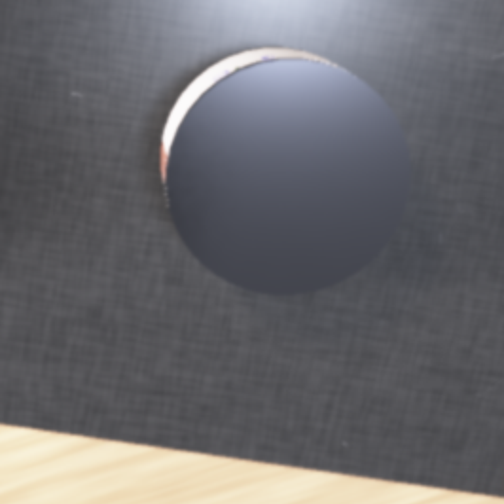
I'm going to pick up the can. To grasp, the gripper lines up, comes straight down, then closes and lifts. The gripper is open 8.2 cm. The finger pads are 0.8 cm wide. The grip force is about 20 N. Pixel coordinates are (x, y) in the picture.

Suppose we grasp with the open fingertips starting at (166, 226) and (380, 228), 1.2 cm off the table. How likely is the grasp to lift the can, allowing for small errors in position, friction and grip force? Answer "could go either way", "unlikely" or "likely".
could go either way
